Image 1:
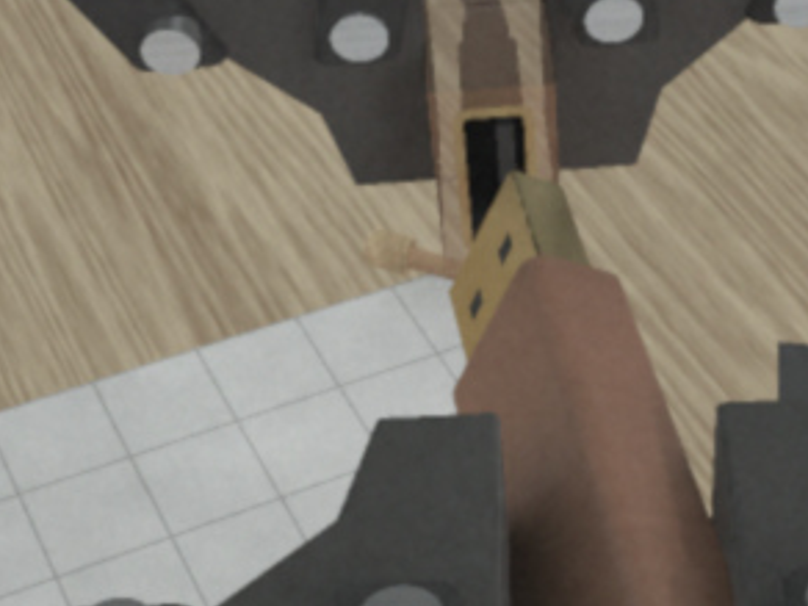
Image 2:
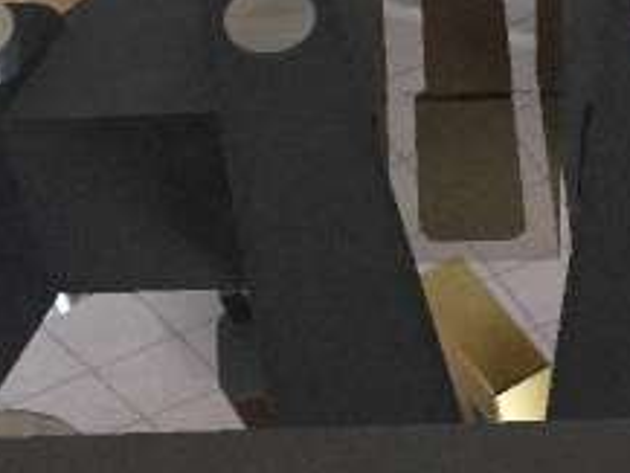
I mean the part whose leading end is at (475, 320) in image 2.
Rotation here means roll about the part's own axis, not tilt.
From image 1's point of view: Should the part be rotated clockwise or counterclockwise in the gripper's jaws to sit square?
Counterclockwise
